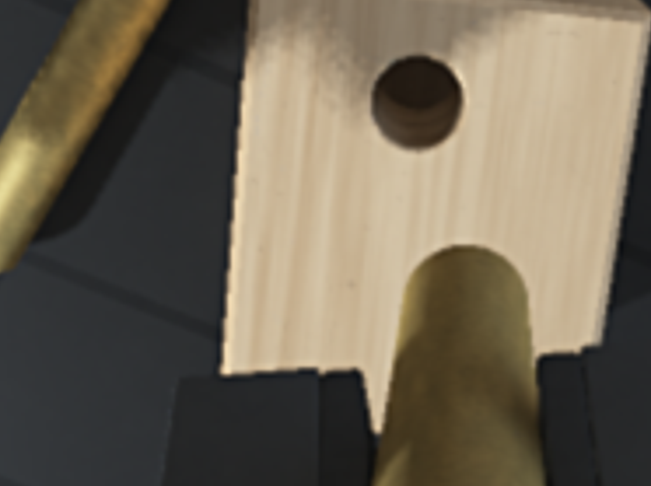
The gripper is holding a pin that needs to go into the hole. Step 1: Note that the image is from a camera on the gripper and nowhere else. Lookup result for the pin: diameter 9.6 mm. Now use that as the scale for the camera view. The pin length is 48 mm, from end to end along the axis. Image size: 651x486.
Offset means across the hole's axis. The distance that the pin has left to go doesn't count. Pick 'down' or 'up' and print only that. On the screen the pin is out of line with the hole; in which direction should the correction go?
up

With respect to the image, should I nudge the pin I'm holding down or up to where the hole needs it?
up

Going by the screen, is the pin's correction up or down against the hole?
The correction is up on the screen.

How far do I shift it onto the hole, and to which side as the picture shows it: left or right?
3.8 mm to the left

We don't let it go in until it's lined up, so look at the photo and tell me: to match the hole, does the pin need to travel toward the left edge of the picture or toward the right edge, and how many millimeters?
Toward the left edge, 3.8 mm

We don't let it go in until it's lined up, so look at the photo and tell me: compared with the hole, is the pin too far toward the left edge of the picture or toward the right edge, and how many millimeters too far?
Toward the right edge, 3.8 mm

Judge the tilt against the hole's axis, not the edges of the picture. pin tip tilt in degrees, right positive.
2
